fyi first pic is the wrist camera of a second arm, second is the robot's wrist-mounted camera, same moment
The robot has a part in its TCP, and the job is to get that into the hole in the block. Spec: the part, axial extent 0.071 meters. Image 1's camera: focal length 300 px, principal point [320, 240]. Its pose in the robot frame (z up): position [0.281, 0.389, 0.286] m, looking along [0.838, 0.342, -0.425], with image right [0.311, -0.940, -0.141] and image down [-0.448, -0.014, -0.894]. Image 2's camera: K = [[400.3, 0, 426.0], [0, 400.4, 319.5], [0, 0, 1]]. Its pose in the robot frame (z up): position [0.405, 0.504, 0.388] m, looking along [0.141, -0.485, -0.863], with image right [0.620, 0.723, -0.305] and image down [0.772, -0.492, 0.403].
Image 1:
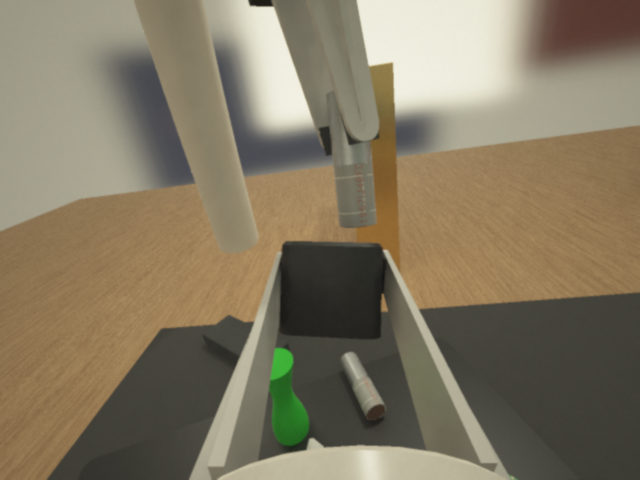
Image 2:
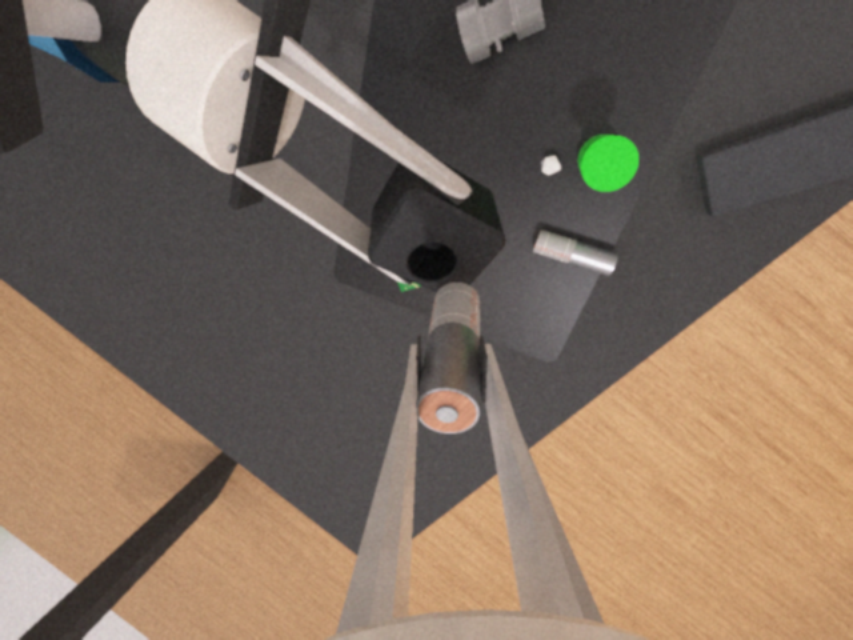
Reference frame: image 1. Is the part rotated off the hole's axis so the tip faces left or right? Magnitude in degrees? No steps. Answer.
Right, 6°

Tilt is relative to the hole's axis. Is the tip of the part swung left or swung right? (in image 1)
It's swung right.

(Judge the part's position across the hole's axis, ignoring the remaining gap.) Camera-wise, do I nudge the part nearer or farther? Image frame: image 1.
nearer

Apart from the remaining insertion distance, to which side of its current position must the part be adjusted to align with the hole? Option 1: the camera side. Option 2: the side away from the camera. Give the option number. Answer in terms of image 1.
1

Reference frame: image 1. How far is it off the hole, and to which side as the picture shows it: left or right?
6 mm to the right

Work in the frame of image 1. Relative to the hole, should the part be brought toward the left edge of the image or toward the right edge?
It should be brought toward the left edge.

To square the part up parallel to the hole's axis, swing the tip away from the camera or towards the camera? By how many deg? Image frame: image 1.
Towards, 14°

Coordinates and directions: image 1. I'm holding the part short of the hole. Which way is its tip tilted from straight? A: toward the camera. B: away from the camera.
B
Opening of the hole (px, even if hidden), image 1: [346, 243]
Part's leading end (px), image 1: [357, 224]
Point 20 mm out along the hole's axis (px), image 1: [347, 204]
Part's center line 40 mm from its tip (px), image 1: [351, 151]
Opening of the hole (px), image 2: [432, 263]
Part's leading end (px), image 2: [457, 301]
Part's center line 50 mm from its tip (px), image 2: [450, 371]
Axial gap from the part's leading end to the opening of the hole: 11 mm
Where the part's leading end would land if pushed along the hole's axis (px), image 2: [455, 285]
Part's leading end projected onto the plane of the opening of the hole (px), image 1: [357, 244]

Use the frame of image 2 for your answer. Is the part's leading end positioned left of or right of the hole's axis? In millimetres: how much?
Right, 10 mm

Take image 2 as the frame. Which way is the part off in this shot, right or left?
It's off to the right.
